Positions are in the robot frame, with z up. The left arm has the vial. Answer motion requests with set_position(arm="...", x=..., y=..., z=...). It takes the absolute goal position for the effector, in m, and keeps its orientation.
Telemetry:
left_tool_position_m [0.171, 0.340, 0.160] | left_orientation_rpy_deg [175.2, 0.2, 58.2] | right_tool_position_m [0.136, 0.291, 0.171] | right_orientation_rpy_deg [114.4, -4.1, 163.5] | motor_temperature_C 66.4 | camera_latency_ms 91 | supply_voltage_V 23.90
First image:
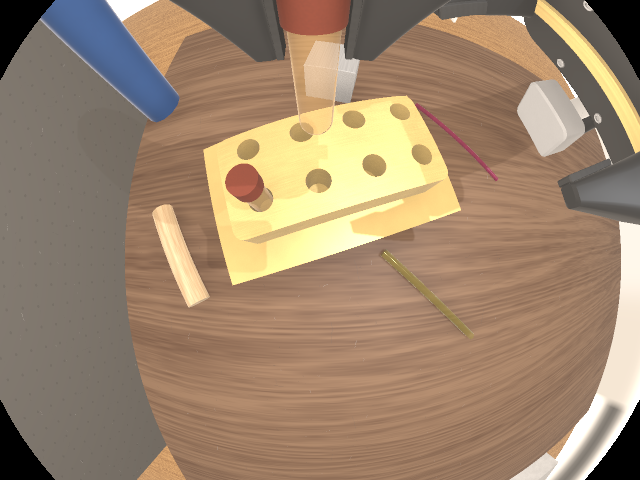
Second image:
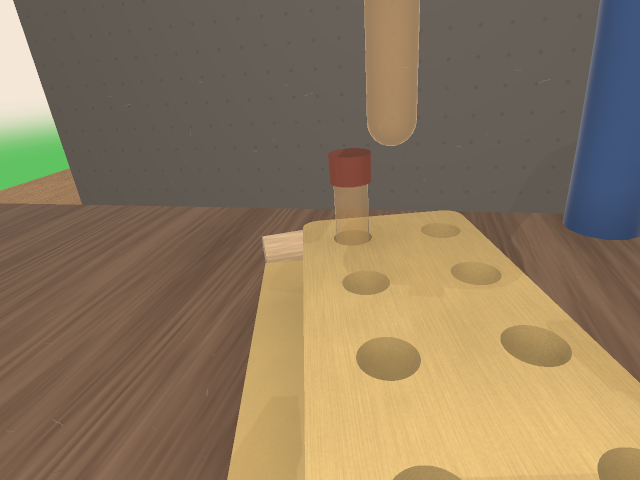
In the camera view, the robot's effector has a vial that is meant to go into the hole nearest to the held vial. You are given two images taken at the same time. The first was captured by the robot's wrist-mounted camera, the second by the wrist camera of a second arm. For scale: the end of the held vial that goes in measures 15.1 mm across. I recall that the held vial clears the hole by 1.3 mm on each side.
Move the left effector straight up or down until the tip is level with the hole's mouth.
set_position(arm="left", x=0.171, y=0.340, z=0.110)

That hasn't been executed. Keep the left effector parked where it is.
set_position(arm="left", x=0.171, y=0.340, z=0.160)

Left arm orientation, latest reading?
[175.2, 0.2, 58.2]
